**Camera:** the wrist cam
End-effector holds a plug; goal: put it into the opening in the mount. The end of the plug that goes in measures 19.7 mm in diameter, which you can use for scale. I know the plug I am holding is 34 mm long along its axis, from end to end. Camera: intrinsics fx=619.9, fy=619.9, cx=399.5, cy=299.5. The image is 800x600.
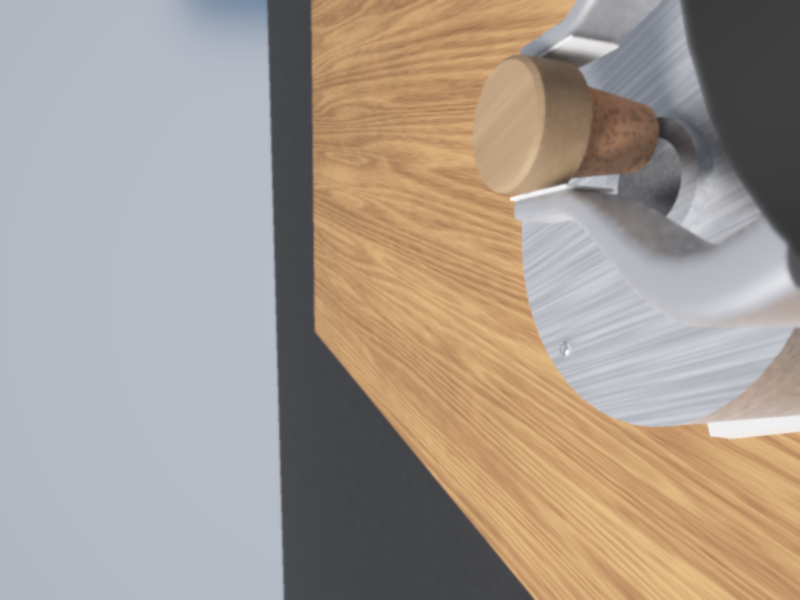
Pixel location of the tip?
[633, 138]
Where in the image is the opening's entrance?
[647, 183]
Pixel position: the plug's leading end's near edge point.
[658, 140]
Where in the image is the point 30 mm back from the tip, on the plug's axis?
[519, 126]
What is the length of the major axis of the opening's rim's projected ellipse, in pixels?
92 px
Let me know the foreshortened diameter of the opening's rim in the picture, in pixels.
62 px
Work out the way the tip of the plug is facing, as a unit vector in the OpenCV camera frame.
[0.93, -0.01, 0.36]
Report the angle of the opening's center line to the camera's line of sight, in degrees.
49°
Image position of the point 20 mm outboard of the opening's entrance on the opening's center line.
[572, 176]
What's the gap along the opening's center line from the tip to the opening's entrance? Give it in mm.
2.7 mm
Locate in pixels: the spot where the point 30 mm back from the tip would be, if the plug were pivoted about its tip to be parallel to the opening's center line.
[517, 125]
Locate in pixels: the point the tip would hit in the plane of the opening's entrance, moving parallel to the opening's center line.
[643, 140]
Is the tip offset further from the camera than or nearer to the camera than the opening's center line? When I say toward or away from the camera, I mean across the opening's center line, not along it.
further
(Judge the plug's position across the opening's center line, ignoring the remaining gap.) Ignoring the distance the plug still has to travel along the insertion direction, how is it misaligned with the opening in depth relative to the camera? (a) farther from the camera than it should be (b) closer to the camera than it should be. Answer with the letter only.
a
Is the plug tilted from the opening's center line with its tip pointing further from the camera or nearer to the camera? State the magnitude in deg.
further, 2°
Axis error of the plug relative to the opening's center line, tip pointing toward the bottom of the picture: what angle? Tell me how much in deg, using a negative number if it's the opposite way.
-1
